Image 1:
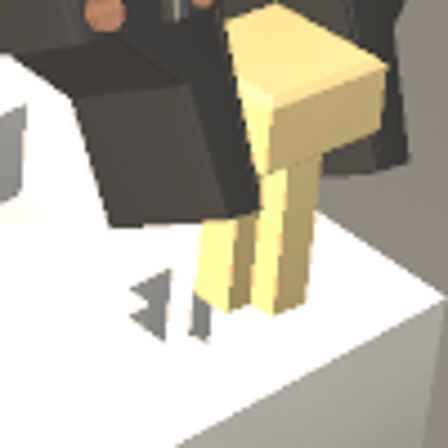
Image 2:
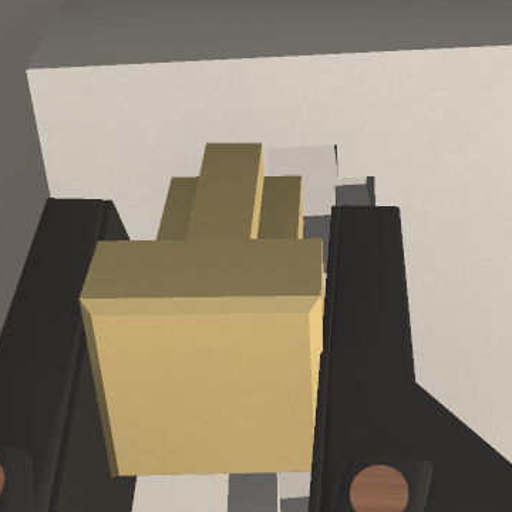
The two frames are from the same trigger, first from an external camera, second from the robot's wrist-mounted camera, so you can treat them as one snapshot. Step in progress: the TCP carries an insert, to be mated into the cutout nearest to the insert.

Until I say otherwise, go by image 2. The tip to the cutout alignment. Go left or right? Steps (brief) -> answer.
Tip at (238, 200), cutout at (305, 212)
Gap along the axis ≈ 1.8 mm
Pushed straight in, it lands at (239, 193)
Its miss has a component of 66.2 px left
Scale that way ≈ 9.0 px/mm
Offset = 66.2 / 9.0 = 7.4 mm
Answer: Right
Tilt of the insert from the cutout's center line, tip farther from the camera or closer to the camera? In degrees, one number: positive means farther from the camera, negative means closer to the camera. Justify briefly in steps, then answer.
Tip at (238, 200)
30 mm back along its center line: (213, 368)
If it were straight, that would be at (231, 344)
The difference has a component of 24.5 px farther from the camera
At about 9.61 px/mm, that's 24.5 / 9.61 = 2.5 mm
Its tail end leans asin(2.5 / 30) = 5° that way, so its tip points closer to the camera
Answer: -5
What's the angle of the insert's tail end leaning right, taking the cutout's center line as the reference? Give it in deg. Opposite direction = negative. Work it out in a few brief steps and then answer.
Tip at (238, 200)
30 mm back along its center line: (213, 368)
If it were straight, that would be at (231, 344)
The difference has a component of 18.7 px left
At about 11.52 px/mm, that's 18.7 / 11.52 = 1.6 mm
Its tail end leans asin(1.6 / 30) = 3° that way, so its tip points right
Answer: -3
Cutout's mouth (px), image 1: (193, 308)
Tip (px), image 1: (251, 286)
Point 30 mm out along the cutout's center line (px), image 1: (215, 113)
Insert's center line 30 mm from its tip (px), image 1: (271, 78)
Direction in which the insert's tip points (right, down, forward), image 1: [-0.05, 0.85, 0.52]
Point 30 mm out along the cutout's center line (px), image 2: (315, 355)
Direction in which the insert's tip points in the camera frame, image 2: [-0.05, -0.58, 0.82]
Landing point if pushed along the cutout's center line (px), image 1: (249, 298)
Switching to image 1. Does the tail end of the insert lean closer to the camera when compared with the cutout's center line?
No
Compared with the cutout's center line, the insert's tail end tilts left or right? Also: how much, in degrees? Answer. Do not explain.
Left, 1 deg
